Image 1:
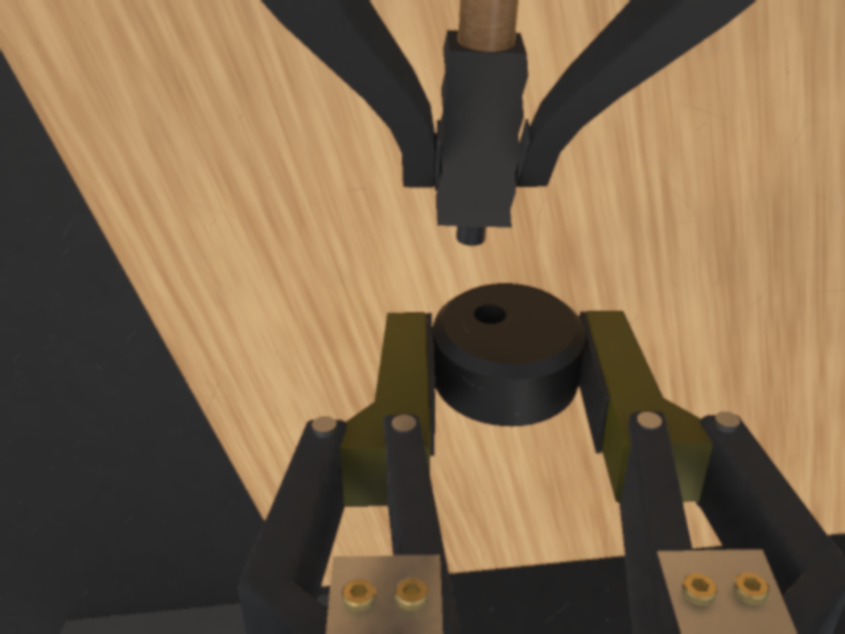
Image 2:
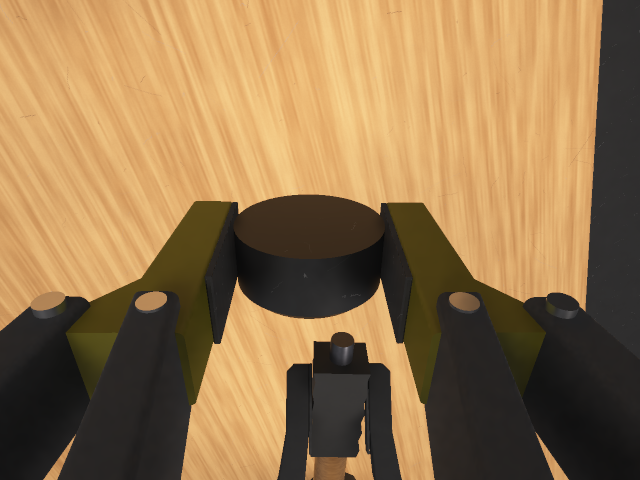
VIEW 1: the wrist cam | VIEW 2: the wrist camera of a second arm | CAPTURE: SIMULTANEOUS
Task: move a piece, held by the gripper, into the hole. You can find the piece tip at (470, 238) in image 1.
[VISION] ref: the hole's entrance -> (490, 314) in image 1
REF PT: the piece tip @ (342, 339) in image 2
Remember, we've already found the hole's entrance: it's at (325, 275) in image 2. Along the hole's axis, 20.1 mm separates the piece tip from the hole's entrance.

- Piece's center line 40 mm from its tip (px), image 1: (485, 51)
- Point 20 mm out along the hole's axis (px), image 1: (494, 238)
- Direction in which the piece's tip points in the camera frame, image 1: [-0.04, 0.81, 0.59]
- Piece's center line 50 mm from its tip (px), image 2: (330, 456)
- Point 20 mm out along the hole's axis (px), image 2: (324, 338)
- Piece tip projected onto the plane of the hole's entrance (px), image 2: (345, 276)
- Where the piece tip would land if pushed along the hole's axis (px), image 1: (467, 314)
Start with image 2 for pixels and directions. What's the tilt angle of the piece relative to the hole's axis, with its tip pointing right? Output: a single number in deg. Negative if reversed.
2
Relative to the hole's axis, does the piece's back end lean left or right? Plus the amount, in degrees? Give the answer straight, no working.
Left, 2°
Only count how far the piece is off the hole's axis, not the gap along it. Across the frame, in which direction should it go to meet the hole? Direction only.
left
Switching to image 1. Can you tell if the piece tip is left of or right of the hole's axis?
Left
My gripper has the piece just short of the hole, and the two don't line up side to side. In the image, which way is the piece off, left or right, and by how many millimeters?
Left, 5 mm
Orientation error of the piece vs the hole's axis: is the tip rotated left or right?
Left
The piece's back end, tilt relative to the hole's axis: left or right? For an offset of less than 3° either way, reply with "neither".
neither
